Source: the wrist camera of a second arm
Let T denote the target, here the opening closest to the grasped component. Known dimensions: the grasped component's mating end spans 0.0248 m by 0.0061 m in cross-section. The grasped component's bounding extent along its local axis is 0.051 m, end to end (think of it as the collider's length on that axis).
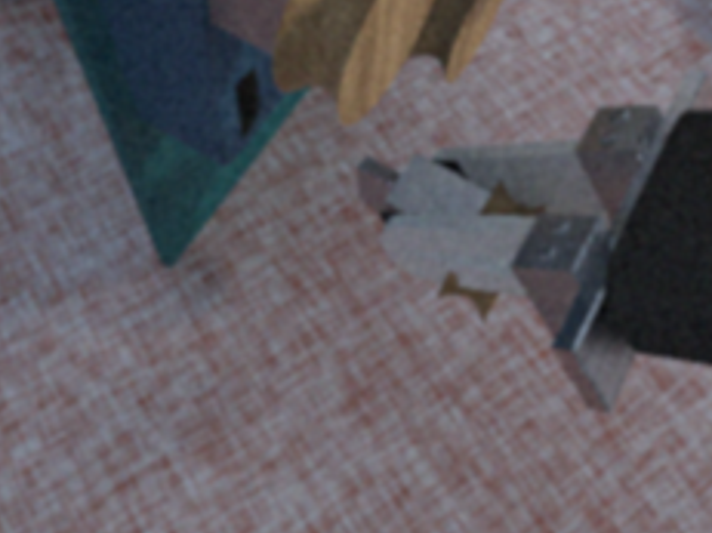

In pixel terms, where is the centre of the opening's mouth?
(248, 102)
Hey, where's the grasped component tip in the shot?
(362, 175)
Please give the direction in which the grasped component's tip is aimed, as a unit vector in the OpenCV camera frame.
[-0.85, -0.46, 0.27]
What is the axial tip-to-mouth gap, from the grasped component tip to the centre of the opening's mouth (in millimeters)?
27.3 mm
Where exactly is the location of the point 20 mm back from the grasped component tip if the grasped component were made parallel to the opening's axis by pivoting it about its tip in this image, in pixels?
(420, 208)
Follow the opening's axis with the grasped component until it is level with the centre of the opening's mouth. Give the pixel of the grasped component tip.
(286, 132)
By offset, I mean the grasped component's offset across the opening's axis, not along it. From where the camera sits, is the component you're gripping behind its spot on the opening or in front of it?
Behind
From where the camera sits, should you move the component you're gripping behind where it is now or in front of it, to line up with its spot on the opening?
In front
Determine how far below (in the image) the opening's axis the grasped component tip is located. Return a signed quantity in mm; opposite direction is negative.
2.4
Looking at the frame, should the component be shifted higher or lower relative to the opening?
Higher
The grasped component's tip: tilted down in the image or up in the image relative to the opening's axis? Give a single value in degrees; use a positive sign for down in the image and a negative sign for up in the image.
0
